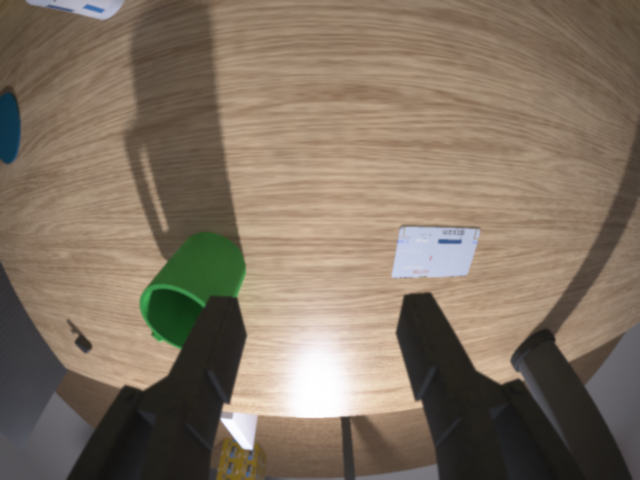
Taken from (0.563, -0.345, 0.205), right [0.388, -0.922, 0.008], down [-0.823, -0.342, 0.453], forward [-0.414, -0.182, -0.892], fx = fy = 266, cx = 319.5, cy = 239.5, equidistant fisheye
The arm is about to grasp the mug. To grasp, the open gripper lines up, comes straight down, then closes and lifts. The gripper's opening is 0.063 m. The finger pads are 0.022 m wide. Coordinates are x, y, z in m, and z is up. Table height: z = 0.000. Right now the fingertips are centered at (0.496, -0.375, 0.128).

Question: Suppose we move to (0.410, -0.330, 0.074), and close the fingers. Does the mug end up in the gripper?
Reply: Yes.

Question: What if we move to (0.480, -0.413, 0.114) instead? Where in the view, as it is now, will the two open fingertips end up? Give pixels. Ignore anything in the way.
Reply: (316, 339) and (434, 332)

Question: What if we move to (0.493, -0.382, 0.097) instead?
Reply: (269, 283) and (392, 280)
